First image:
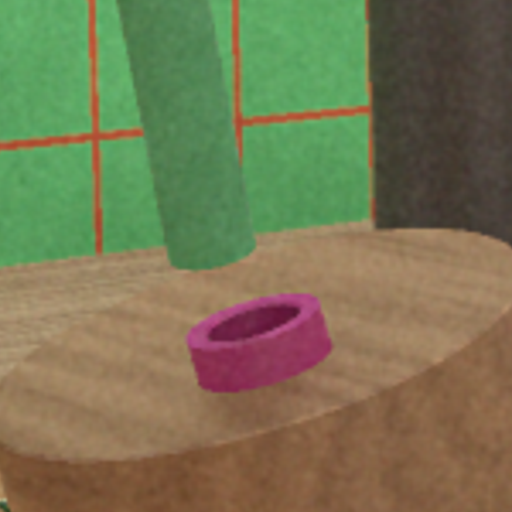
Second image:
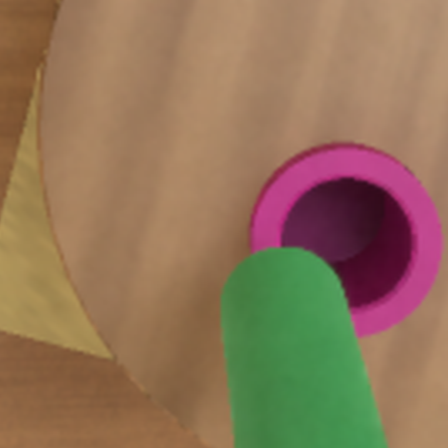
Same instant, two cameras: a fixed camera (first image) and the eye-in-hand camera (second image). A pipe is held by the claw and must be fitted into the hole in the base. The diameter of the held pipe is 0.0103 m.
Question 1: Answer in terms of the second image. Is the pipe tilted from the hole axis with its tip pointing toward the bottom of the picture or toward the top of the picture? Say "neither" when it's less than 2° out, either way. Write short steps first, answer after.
Tip at [282, 307]
30 mm back along its center line: [306, 429]
If it were straight, that would be at [302, 377]
The difference has a component of 52.2 px toward the bottom of the picture
At about 14.09 px/mm, that's 52.2 / 14.09 = 3.7 mm
Its rear end leans asin(3.7 / 30) = 7° that way, so its tip points toward the top of the picture
Answer: up
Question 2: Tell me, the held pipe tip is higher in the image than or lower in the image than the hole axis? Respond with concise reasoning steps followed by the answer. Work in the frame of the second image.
Tip at [282, 307], hole at [346, 243]
Gap along the axis ≈ 11.3 mm
Pushed straight in, it lands at [276, 285]
Its miss has a component of 42.0 px toward the bottom of the picture
Scale that way ≈ 11.46 px/mm
Offset = 42.0 / 11.46 = 3.7 mm
Answer: lower
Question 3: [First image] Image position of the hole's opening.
[252, 320]
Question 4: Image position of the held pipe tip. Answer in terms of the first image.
[212, 252]
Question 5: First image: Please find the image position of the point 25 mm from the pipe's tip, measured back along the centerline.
[172, 48]
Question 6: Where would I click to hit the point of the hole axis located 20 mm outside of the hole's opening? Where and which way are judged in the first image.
[206, 163]
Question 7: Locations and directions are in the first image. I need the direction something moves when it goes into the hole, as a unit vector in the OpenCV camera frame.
[0.27, 0.94, 0.21]
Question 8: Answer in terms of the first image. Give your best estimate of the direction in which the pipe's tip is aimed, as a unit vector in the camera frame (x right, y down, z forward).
[0.18, 0.94, 0.29]
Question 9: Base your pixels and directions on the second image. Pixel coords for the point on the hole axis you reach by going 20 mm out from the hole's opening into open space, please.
[365, 279]
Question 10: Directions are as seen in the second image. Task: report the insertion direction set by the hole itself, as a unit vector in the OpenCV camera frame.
[0.01, -0.07, 1.00]
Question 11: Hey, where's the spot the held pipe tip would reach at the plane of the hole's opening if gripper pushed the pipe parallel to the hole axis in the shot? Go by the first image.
[239, 342]
